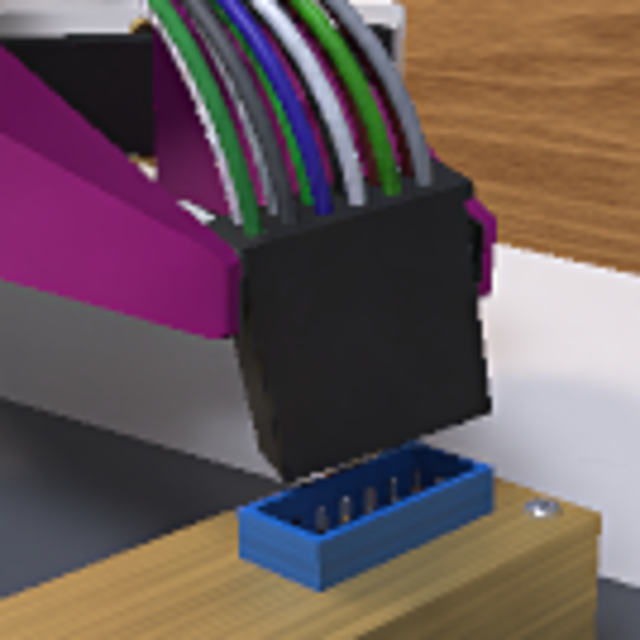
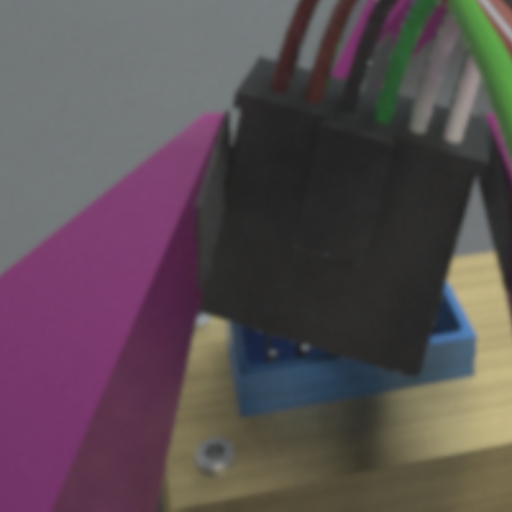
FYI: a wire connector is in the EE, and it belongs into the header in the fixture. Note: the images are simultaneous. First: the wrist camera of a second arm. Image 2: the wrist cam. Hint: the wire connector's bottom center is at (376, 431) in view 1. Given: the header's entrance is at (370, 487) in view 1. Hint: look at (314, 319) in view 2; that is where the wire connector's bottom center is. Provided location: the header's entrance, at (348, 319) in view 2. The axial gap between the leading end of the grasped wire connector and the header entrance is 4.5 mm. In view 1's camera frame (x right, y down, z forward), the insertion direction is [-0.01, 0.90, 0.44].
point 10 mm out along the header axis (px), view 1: (369, 409)
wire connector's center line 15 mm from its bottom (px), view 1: (356, 322)
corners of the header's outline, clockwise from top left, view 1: (252, 509), (415, 444), (480, 466), (318, 536)
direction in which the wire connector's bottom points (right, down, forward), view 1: [0.13, 0.82, 0.56]
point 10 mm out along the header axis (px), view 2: (350, 254)
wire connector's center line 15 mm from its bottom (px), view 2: (340, 215)
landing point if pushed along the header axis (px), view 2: (314, 349)
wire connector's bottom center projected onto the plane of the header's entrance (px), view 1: (376, 465)
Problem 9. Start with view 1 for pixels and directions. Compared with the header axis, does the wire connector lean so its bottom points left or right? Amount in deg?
8° right
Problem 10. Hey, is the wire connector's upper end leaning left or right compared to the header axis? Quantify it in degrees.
8° left
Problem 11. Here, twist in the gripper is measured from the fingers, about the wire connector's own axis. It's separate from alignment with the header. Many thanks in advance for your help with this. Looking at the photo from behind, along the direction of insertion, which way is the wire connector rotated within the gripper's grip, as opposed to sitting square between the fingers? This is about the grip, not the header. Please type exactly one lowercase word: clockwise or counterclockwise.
clockwise
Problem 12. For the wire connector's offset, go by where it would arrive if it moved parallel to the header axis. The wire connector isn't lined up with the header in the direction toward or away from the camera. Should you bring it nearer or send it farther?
Nearer
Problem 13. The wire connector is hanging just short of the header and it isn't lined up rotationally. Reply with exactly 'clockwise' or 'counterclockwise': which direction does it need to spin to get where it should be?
counterclockwise
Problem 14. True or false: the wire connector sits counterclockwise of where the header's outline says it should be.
False.
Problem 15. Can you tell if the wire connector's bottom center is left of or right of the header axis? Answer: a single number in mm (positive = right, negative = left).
1
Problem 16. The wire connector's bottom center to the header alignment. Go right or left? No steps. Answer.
left
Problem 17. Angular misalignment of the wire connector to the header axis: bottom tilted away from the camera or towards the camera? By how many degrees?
8° away
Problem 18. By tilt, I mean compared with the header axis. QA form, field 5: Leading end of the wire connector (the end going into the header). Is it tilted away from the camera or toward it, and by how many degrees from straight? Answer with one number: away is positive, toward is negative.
8°
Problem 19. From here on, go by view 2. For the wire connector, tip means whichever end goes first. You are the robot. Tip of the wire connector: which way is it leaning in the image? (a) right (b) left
b
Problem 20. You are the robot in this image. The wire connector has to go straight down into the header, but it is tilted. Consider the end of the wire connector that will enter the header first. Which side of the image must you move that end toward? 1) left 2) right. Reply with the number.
2
